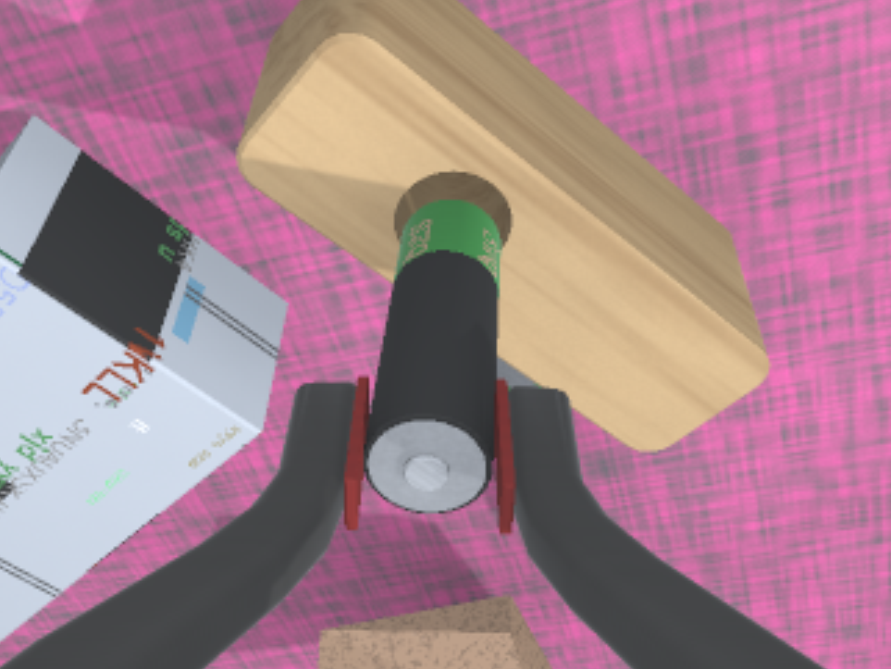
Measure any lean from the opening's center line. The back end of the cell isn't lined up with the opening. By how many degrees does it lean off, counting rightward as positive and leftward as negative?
-2.2°
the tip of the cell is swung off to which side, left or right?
right
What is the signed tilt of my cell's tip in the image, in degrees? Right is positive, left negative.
2.2°
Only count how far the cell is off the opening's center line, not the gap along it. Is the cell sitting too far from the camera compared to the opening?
Yes
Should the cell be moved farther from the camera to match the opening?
No
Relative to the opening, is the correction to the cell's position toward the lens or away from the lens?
Toward the lens
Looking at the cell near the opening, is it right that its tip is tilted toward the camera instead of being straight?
No
